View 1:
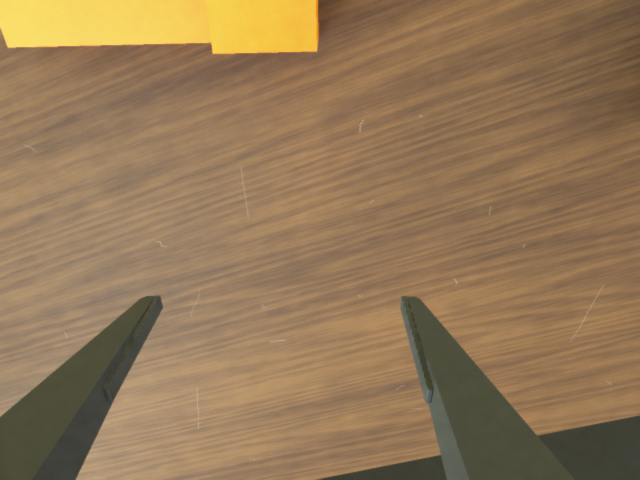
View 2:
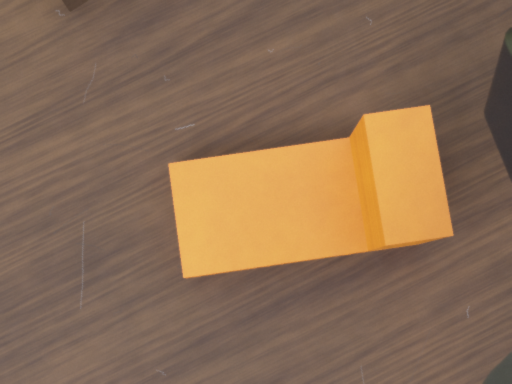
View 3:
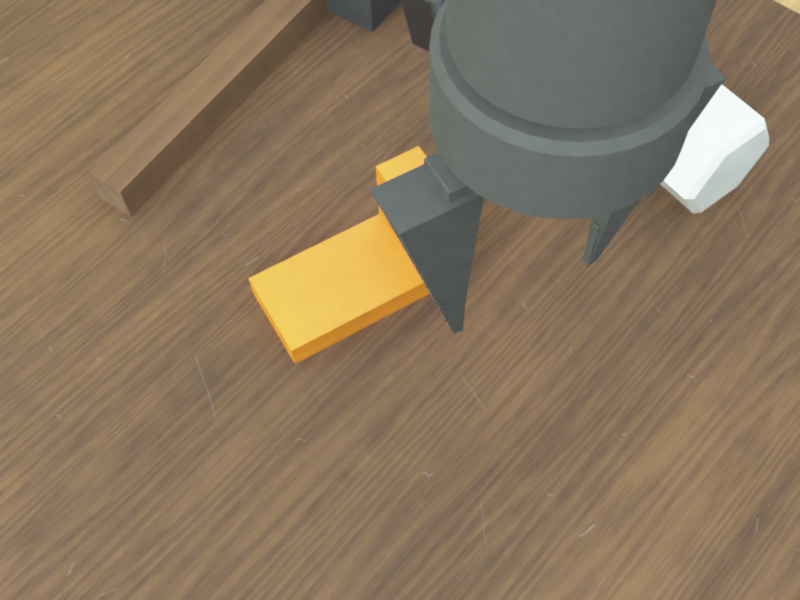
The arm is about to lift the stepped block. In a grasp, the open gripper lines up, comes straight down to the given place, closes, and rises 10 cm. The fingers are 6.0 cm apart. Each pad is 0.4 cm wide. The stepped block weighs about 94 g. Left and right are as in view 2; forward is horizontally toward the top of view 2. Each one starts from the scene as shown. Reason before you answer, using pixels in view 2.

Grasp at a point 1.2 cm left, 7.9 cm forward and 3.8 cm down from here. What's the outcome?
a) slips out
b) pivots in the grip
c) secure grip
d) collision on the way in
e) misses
Open fingertips: (318, 187) and (479, 167)
Their height above the table: 3.4 cm
Way in: clear.
The fingers overlap it by 1.9 cm from their tips.
Width at the pads: 2.2 cm
Once gripped, the pads press on it head-on.
Weight: about 94 g
Center of mass: (334, 196), 2.1 cm horizontally from the middle of where it's gripped
The pads can hold that.
Answer: c

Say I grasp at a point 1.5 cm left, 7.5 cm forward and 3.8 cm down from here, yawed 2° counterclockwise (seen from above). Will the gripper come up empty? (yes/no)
Open fingertips: (312, 200) and (472, 175)
Their height above the table: 3.4 cm
Way in: clear.
The fingers overlap it by 1.9 cm from their tips.
Width at the pads: 2.2 cm
Once gripped, the pads press on it head-on.
Weight: about 94 g
Center of mass: (334, 196), 2.2 cm horizontally from the middle of where it's gripped
The pads can hold that.
Answer: no

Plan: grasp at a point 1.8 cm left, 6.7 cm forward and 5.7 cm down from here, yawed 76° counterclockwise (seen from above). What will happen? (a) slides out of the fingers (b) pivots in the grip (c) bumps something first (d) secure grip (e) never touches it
Open fingertips: (368, 291) and (383, 140)
Their height above the table: 1.5 cm
Way in: a finger hits the stepped block at (397, 116).
Answer: c

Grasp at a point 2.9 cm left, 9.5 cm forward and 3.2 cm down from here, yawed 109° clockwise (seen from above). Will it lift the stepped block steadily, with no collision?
Open fingertips: (338, 213) and (369, 55)
Their height above the table: 4.0 cm
Way in: clear.
The fingers overlap it by 1.4 cm from their tips.
They only catch its edge, so the first finger pushes it aside.
Answer: No.

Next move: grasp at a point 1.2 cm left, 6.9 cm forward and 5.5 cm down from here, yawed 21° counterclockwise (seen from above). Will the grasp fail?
Open fingertips: (324, 244) and (457, 172)
Their height above the table: 1.7 cm
Way in: clear.
The fingers overlap it by 3.6 cm from their tips.
Width at the pads: 2.5 cm
Once gripped, the pads press on it about 20° from head-on.
Weight: about 94 g
Center of mass: (334, 196), 2.4 cm horizontally from the middle of where it's gripped
The pads can hold that.
Answer: No.
